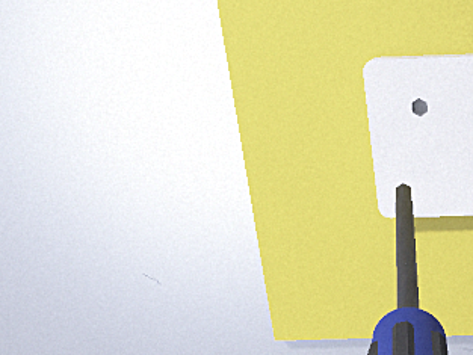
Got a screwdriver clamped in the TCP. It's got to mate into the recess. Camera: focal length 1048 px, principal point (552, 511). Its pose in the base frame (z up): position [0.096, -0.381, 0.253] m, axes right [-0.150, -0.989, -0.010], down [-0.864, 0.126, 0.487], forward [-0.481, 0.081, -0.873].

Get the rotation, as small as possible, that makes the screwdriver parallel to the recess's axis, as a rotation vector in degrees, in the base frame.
[-7, 5, 0]

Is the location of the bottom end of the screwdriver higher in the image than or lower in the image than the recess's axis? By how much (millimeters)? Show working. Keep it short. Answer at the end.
Leading end at (403, 191), recess at (419, 107)
Gap along the axis ≈ 42.3 mm
Pushed straight in, it lands at (425, 155)
Its miss has a component of 47.6 px down in the image
Scale that way ≈ 4.11 px/mm
Offset = 47.6 / 4.11 = 11.6 mm
=> 11.6 mm lower

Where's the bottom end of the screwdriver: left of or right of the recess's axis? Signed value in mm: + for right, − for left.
0.8

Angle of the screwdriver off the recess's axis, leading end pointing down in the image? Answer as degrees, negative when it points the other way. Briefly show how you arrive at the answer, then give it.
Leading end at (403, 191)
50 mm back along its center line: (406, 267)
If it were straight, that would be at (367, 251)
The difference has a component of 16.5 px down in the image
At about 5.43 px/mm, that's 16.5 / 5.43 = 3.0 mm
Its back end leans asin(3.0 / 50) = 3° that way, so its leading end points up in the image
=> -3

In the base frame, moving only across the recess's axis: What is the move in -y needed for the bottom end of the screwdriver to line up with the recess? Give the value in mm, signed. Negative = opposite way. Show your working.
Move right ≈ -0.8 mm, along [-0.15, -0.99, 0.00]
Move down in the image ≈ -11.6 mm, along [-0.99, 0.15, 0.00]
y: -0.8 × -0.99 + -11.6 × 0.15 = -0.9 mm
=> 0.9

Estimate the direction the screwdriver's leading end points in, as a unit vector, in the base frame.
[0.08, 0.13, -0.99]

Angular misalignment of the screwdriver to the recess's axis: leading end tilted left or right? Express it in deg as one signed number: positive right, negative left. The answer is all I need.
-8

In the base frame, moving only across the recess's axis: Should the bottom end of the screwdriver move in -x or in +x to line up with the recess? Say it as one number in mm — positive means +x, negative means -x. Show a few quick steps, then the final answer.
Move right ≈ -0.8 mm, along [-0.15, -0.99, 0.00]
Move down in the image ≈ -11.6 mm, along [-0.99, 0.15, 0.00]
x: -0.8 × -0.15 + -11.6 × -0.99 = 11.6 mm
=> 11.6
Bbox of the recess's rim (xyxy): [411, 98, 427, 116]
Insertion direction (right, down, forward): [0.01, -0.49, 0.87]
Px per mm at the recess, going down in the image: 4.2
